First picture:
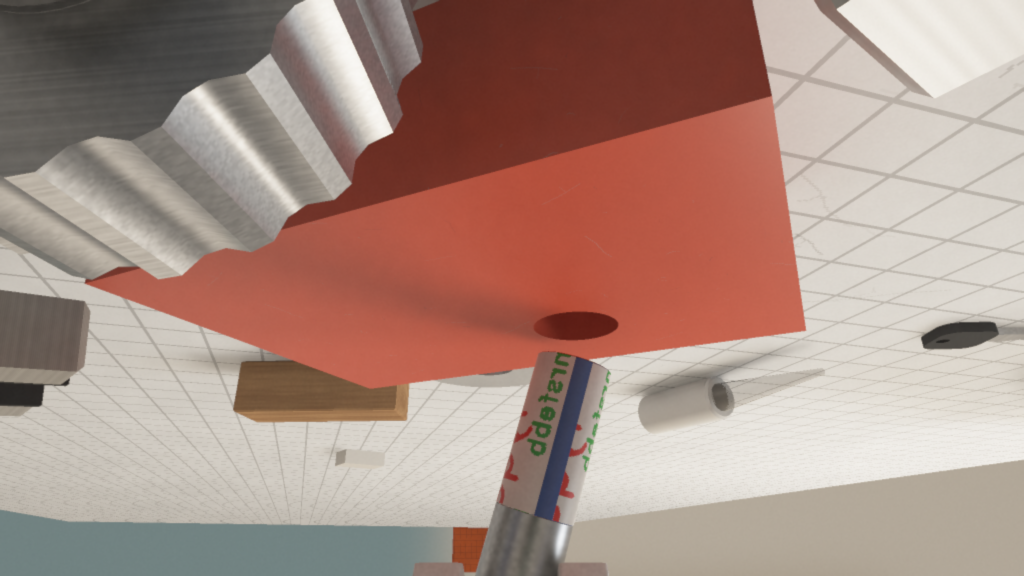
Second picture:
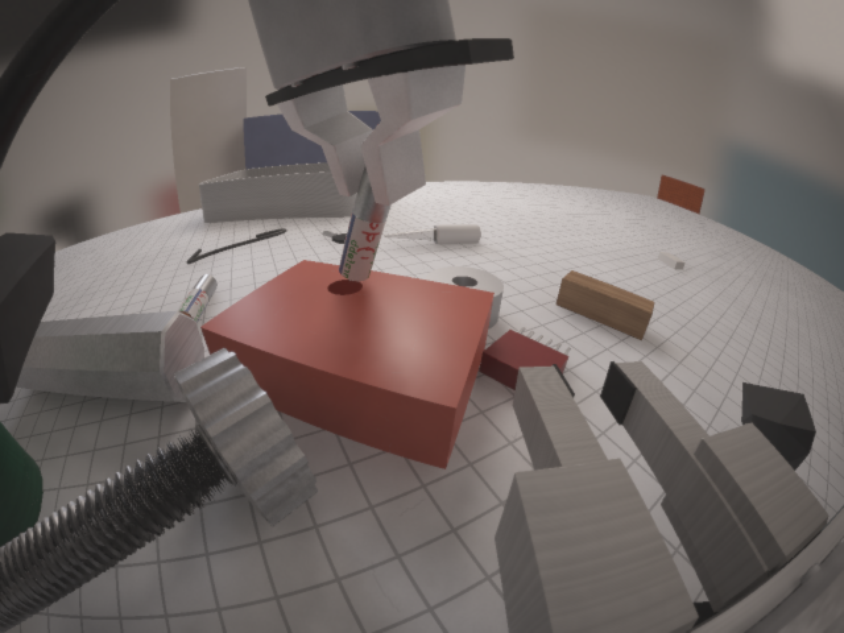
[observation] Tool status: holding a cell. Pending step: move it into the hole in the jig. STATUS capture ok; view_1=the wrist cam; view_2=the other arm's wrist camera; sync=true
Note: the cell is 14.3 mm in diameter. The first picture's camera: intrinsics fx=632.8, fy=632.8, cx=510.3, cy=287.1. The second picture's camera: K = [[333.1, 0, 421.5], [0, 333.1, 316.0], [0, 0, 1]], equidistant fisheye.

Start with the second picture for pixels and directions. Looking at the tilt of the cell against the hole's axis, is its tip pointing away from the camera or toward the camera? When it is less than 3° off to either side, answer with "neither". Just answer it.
Away

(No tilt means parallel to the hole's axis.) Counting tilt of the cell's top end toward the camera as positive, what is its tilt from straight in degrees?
10°

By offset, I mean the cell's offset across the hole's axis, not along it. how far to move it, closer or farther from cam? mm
closer, 3 mm

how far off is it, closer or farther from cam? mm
farther, 3 mm

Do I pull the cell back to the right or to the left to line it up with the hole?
left
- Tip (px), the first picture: [574, 362]
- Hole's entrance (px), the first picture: [575, 326]
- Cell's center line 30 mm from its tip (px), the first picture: [531, 523]
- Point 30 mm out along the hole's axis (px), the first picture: [583, 496]
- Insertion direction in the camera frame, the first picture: [0.00, -0.92, 0.40]
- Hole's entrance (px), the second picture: [345, 286]
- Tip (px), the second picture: [354, 272]
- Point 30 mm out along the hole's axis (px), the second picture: [341, 220]
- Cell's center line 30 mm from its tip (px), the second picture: [370, 211]
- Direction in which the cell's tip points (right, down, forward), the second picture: [-0.32, 0.75, 0.58]
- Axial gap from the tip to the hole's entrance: 5 mm
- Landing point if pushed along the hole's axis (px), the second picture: [354, 283]
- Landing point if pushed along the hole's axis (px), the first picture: [573, 336]

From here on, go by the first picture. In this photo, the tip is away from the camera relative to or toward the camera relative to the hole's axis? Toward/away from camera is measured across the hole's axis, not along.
Away

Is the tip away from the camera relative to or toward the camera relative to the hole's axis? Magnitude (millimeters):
Away, 5 mm
